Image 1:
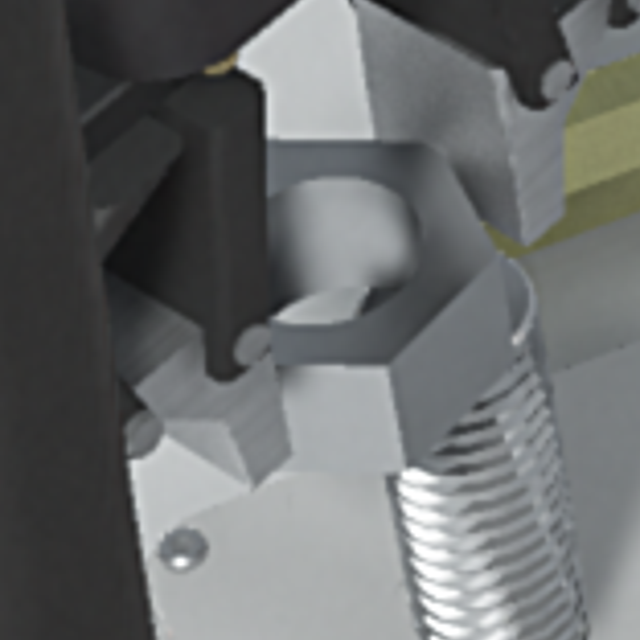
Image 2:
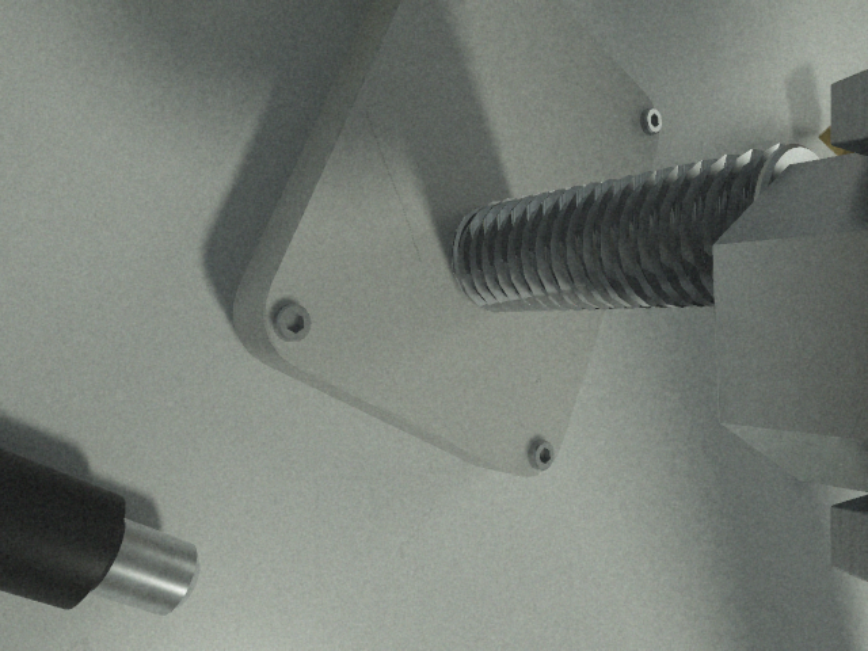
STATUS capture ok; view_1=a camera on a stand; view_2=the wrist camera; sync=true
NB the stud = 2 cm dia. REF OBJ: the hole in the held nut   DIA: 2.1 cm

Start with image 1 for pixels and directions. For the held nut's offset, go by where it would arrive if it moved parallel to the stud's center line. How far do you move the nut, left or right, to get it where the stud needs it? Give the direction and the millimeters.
11 mm right

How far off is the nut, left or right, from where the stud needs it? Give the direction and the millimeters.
11 mm left

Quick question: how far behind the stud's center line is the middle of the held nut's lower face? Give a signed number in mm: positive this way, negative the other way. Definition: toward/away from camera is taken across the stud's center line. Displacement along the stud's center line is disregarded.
-5

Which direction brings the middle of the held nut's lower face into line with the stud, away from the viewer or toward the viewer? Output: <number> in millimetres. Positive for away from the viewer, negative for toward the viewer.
5
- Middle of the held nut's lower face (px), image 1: [346, 359]
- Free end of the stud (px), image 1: [445, 305]
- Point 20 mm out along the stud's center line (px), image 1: [422, 176]
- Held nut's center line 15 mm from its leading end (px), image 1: [327, 263]
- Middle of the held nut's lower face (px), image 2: [792, 324]
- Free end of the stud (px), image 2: [804, 223]
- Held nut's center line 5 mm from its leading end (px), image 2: [836, 324]
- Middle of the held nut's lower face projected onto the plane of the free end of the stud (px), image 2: [790, 324]
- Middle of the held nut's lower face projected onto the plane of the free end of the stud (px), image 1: [346, 360]

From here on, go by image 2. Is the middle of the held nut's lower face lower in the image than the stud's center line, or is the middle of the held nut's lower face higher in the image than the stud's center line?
Lower

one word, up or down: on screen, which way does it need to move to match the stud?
up

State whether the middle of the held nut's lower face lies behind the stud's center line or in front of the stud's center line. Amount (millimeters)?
In front, 4 mm

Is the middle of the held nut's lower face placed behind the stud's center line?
No
